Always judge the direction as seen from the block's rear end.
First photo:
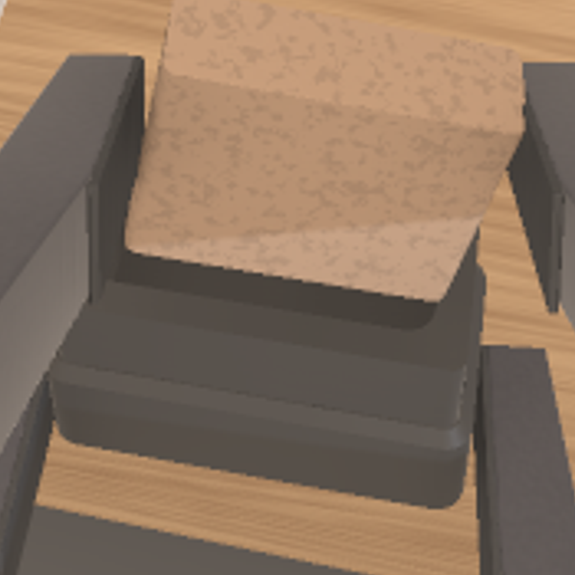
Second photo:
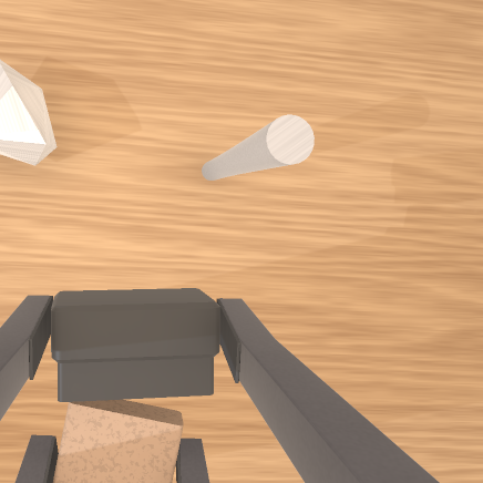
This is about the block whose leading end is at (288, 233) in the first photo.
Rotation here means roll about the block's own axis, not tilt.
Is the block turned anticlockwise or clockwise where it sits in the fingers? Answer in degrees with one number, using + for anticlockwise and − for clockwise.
-2.0
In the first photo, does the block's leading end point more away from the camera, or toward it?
Away
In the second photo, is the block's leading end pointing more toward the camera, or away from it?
Toward
